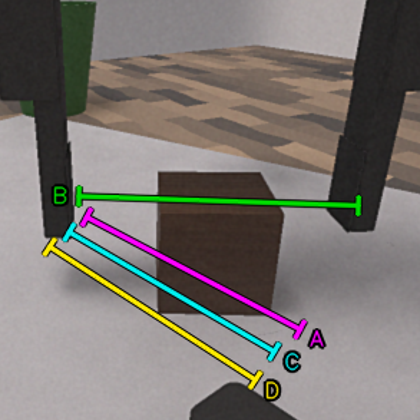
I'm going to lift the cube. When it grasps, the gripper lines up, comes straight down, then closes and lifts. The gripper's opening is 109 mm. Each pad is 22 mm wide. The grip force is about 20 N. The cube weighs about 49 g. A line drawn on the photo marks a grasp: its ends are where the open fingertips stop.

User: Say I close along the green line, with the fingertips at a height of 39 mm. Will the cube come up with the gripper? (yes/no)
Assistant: yes
